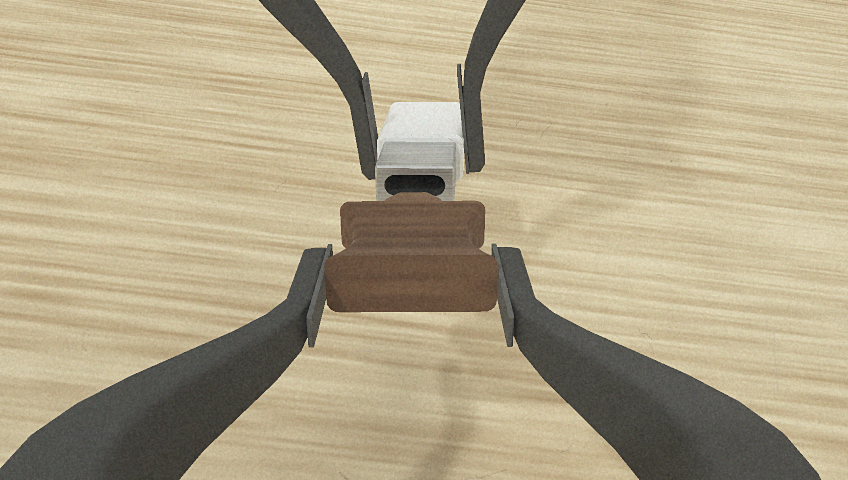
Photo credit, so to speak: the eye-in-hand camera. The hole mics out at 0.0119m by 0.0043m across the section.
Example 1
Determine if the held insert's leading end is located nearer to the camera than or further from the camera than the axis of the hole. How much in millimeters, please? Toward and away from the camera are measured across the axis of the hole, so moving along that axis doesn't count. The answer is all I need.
Further, 1.3 mm
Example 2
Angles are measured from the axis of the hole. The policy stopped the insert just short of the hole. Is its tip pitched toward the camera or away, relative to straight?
Its tip is pitched away from the camera.
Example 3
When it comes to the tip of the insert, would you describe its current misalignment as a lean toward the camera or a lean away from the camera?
Away
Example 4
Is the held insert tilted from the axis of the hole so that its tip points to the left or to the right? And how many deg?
Left, 3°
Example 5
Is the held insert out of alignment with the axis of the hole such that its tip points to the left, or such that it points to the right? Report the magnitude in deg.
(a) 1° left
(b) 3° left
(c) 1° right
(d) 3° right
b
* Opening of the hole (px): [414, 185]
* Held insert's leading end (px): [413, 197]
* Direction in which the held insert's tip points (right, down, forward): [0.00, -0.40, 0.92]
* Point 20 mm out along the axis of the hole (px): [406, 227]
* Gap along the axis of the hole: 3.1 mm
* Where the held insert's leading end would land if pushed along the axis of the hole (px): [414, 191]
